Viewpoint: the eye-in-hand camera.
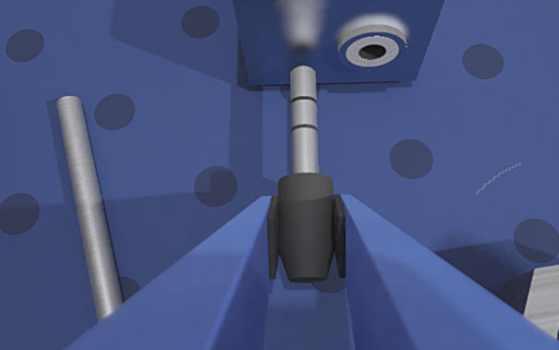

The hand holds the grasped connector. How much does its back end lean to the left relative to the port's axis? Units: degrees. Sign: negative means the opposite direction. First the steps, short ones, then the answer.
Tip at (302, 70)
50 mm back along its center line: (307, 267)
If it were straight, that would be at (307, 267)
The difference has a component of 0.1 px to the left
At about 4.51 px/mm, that's 0.1 / 4.51 = 0.0 mm
Its back end leans asin(0.0 / 50) = 0° that way
Final answer: 0
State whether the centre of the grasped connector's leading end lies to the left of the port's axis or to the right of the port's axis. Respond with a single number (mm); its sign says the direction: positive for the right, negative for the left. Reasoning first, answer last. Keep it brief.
Tip at (302, 70), port at (372, 52)
Gap along the axis ≈ 1.4 mm
Pushed straight in, it lands at (302, 65)
Its miss has a component of 70.0 px to the left
Scale that way ≈ 4.04 px/mm
Offset = 70.0 / 4.04 = 17.3 mm
Final answer: -17.3
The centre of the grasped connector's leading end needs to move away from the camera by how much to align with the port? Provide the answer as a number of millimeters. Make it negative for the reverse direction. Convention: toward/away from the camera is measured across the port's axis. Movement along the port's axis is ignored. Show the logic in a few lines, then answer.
Tip at (302, 70), port at (372, 52)
Gap along the axis ≈ 1.4 mm
Pushed straight in, it lands at (302, 65)
Its miss has a component of 8.8 px further from the camera
Scale that way ≈ 2.23 px/mm
Offset = 8.8 / 2.23 = 3.9 mm
Final answer: -3.9
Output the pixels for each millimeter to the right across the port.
4.1
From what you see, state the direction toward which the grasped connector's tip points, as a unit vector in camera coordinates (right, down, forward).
[-0.01, -0.94, 0.34]
